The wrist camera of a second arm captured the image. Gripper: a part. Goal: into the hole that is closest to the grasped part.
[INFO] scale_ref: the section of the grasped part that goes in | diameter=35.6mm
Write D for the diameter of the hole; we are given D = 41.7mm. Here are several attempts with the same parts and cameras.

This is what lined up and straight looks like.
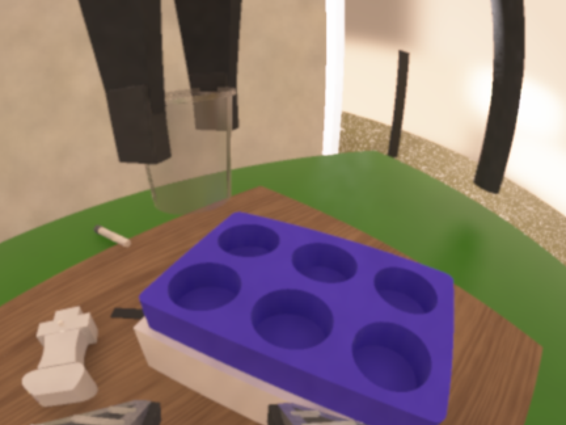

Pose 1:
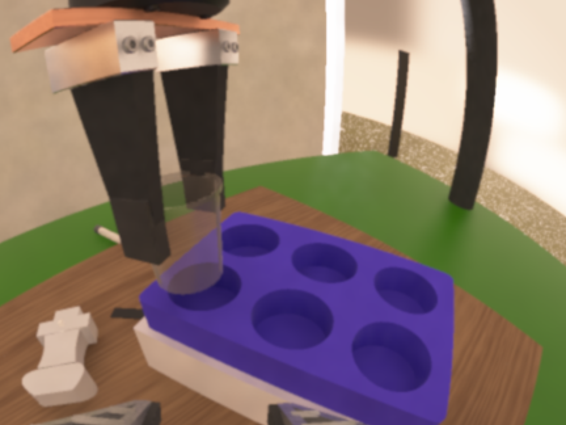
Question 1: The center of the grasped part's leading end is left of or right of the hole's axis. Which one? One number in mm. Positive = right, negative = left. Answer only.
-6.8

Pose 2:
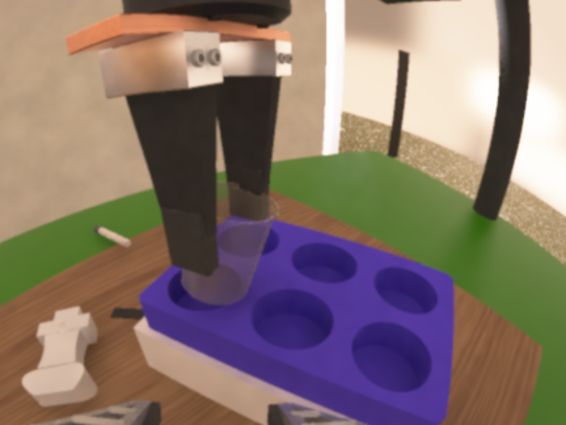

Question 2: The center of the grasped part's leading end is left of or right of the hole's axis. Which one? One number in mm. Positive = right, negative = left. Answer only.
6.1

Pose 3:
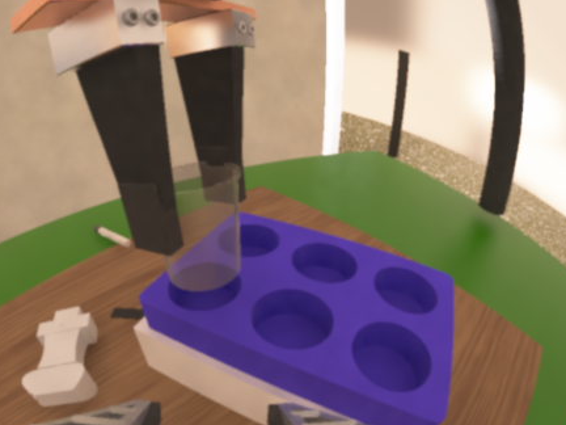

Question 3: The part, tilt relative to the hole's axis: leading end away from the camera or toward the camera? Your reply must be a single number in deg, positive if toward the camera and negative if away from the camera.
3.6

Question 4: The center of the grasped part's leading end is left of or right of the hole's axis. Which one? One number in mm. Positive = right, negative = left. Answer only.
1.3

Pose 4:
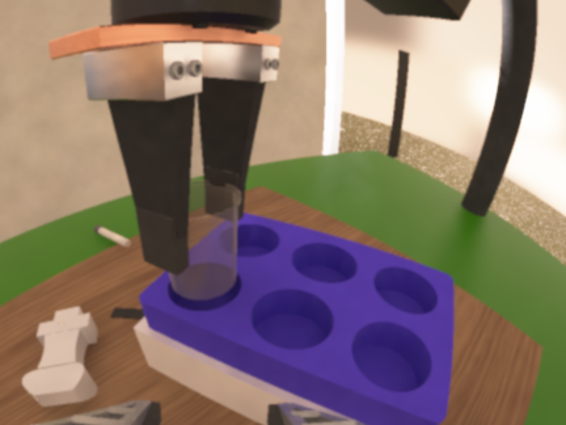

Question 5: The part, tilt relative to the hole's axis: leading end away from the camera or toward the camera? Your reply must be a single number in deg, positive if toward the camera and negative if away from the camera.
-0.1

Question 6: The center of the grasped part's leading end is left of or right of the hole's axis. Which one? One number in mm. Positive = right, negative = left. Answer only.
0.2

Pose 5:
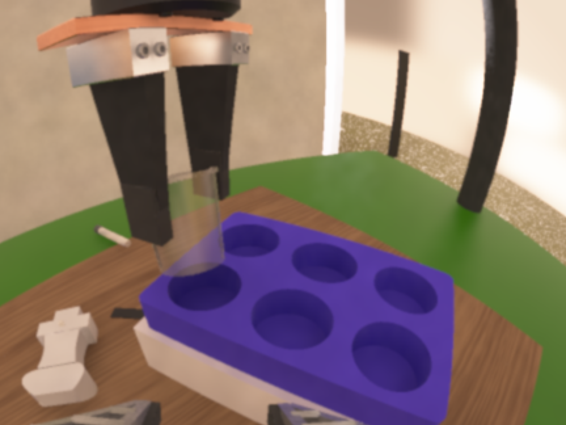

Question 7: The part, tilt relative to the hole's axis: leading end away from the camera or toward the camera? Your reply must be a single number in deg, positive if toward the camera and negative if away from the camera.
17.0

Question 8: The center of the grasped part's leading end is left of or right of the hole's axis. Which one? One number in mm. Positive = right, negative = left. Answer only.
-4.7

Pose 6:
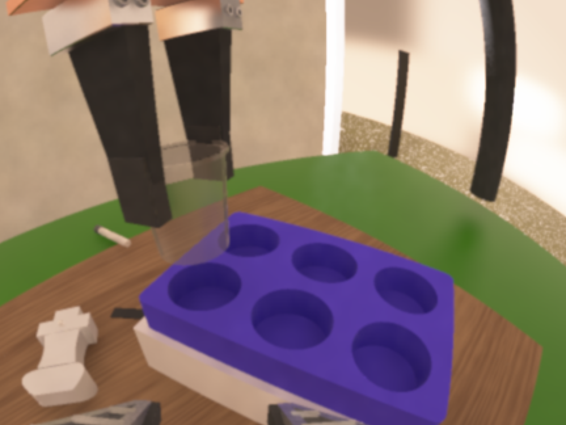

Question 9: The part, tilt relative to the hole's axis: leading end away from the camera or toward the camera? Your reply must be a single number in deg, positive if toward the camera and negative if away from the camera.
1.7

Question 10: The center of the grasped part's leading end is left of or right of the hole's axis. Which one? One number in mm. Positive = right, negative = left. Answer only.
-2.5

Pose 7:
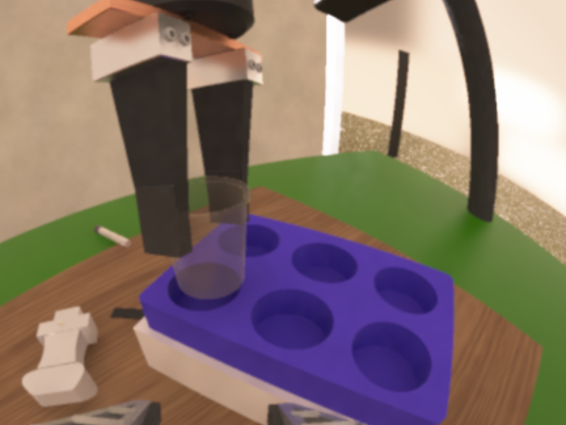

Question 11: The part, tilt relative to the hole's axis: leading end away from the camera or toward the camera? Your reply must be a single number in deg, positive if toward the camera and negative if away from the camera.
0.0

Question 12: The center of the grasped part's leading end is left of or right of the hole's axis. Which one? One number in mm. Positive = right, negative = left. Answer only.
4.1
